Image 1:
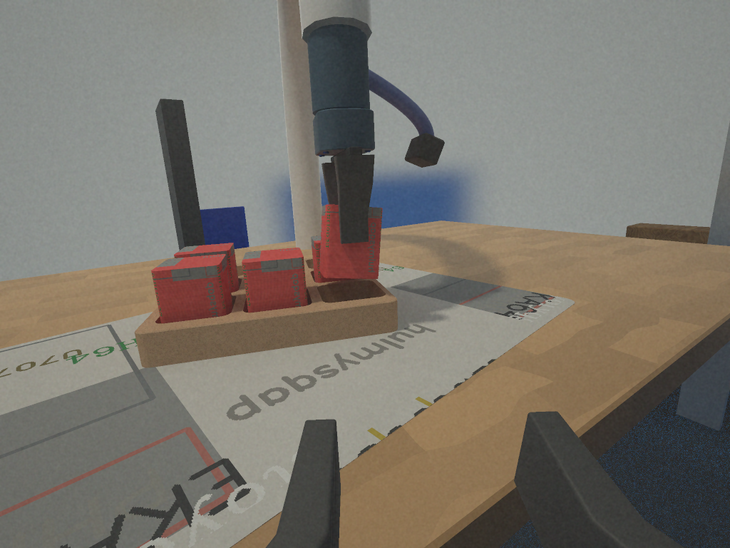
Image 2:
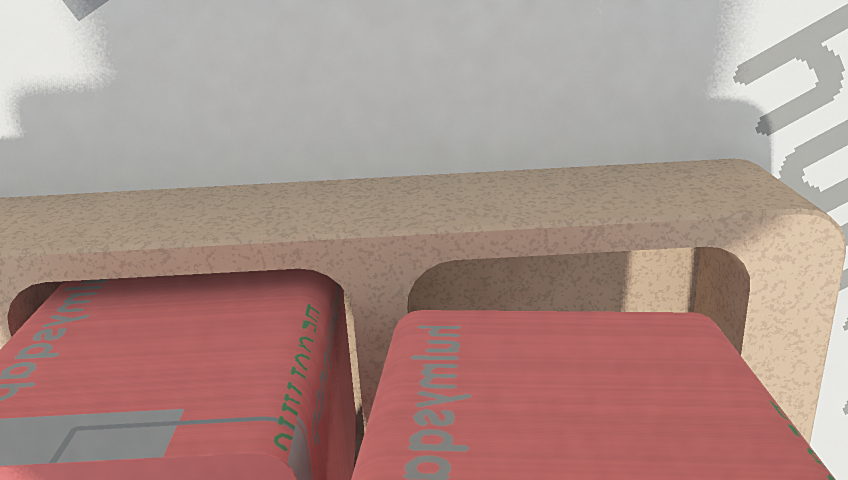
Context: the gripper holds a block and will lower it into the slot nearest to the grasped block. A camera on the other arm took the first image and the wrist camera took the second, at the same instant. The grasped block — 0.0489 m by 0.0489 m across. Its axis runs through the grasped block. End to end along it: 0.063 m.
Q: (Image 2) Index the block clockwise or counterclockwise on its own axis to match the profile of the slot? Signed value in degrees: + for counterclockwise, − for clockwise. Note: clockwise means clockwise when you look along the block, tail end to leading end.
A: 1
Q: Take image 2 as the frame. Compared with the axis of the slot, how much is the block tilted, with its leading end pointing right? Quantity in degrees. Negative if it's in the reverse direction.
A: 3
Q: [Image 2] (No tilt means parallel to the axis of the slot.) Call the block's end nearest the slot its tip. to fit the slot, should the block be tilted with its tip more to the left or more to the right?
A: left
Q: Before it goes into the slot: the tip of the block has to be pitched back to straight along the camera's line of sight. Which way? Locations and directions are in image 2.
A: Toward the lens
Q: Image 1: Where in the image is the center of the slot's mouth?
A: [349, 290]
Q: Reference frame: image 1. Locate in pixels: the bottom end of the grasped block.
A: [347, 274]
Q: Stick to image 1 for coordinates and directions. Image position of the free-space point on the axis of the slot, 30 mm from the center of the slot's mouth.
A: [348, 259]
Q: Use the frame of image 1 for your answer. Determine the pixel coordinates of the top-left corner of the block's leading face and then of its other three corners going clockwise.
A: [318, 270], [367, 271], [379, 279], [324, 277]
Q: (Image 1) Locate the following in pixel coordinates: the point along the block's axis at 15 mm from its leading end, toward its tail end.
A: [348, 258]
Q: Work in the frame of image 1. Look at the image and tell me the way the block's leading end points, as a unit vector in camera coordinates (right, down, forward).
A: [-0.06, 0.99, 0.12]
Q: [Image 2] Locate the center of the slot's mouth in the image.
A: [574, 400]
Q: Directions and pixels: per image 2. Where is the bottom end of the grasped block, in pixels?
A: [551, 455]
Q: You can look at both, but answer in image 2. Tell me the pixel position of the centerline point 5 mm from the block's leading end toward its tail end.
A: [553, 473]
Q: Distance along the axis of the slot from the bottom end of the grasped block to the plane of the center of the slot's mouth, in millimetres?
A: 14 mm
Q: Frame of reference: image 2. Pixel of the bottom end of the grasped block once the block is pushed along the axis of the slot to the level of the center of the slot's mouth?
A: [537, 403]
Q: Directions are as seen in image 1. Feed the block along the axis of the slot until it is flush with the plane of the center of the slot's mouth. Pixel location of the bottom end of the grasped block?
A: [348, 288]
